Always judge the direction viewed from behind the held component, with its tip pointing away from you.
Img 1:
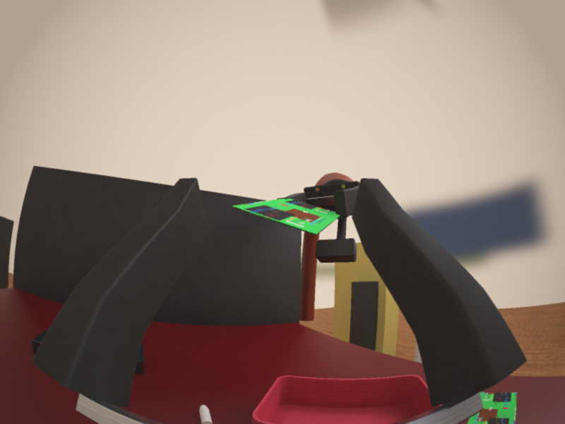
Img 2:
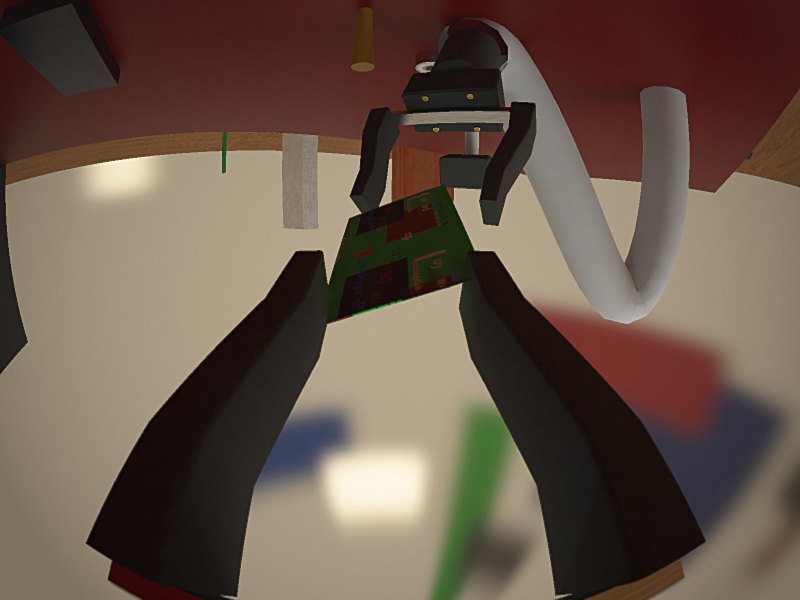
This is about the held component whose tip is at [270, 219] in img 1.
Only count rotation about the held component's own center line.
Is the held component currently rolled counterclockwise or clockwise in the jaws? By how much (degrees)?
Counterclockwise, 21.3 degrees
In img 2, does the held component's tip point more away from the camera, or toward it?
Away
